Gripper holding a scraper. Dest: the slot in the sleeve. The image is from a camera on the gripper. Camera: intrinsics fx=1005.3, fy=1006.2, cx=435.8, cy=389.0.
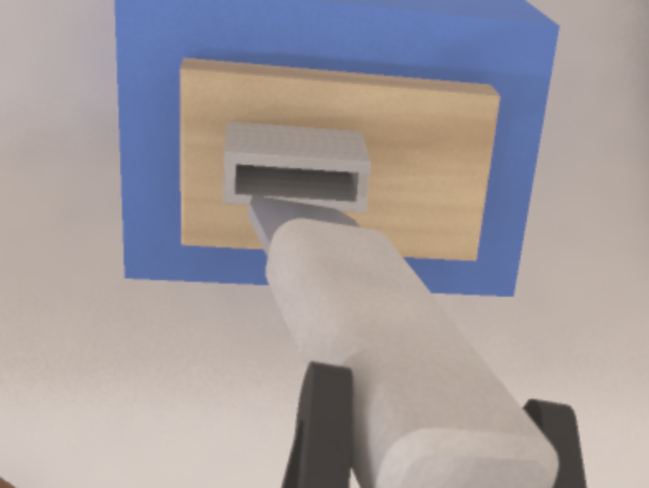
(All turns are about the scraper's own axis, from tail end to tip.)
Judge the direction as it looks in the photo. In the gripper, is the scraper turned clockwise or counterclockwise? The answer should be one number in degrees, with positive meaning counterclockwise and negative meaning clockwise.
0
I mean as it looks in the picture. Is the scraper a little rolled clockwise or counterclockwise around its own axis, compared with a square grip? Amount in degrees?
0°
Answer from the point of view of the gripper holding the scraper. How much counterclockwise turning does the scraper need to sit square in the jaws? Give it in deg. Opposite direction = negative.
0
